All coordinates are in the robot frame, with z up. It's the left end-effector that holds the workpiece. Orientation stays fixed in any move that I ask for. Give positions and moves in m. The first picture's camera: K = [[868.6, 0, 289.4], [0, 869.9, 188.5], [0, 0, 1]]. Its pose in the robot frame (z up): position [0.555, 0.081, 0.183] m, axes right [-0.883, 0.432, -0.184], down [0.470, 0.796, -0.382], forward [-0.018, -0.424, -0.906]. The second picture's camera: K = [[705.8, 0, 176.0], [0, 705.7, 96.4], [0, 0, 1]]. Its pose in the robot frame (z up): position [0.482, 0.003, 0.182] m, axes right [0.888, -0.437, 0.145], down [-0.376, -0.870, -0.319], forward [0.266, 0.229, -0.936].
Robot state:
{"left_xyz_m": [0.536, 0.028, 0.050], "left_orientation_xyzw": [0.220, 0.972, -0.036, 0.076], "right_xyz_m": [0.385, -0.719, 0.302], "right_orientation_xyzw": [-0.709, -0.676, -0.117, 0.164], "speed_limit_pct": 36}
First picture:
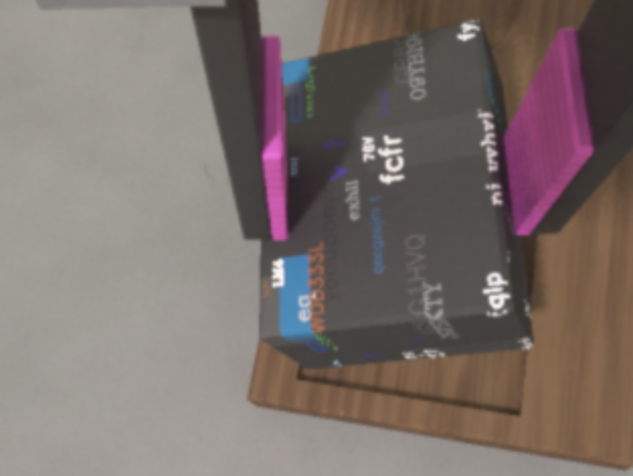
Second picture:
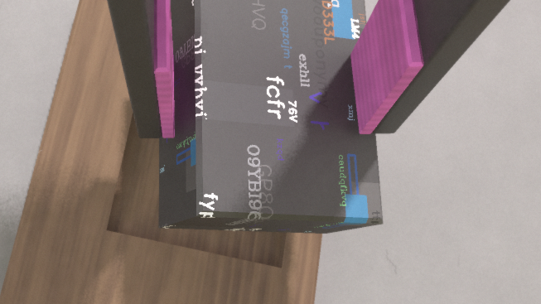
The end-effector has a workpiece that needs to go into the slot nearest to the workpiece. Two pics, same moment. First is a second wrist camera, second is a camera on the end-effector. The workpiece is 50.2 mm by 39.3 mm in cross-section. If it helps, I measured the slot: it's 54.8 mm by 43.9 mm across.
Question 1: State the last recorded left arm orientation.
[0.220, 0.972, -0.036, 0.076]

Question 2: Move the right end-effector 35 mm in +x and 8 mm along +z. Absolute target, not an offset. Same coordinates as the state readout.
[0.420, -0.719, 0.310]

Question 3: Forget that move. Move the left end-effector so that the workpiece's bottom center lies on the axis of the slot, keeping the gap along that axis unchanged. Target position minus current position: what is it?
[-0.001, 0.001, 0.000]
